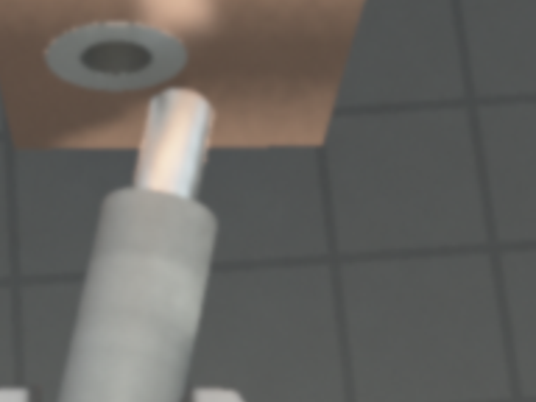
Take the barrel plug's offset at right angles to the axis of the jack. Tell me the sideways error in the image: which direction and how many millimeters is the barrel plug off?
Right, 6 mm

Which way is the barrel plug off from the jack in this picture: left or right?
right

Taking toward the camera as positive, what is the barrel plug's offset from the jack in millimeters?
-3 mm

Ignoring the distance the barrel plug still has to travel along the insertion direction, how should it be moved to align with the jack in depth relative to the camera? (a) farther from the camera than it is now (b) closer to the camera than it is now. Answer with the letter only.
b

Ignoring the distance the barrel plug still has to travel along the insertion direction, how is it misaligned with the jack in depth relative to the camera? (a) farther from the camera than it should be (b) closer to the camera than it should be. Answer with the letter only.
a

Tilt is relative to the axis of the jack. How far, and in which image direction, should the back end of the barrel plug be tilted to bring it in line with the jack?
12° to the right

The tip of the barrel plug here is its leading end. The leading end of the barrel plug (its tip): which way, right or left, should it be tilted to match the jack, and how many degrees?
Left, 12°

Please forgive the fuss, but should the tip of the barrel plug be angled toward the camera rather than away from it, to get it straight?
Yes
